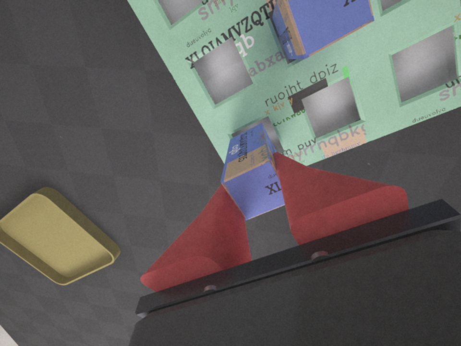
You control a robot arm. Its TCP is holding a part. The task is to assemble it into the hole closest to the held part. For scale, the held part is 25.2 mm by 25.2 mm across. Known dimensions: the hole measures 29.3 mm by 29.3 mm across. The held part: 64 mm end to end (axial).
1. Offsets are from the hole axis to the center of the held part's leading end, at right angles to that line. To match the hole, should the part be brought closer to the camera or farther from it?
Closer
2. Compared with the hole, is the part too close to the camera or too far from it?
Too far
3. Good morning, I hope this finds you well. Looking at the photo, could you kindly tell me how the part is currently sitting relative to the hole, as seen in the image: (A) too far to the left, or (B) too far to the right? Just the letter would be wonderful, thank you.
A
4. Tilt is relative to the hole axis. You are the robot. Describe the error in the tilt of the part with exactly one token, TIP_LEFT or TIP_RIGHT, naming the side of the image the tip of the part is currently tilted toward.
TIP_LEFT
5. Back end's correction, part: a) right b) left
b
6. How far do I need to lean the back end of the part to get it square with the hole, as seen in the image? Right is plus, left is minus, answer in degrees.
-3.5°
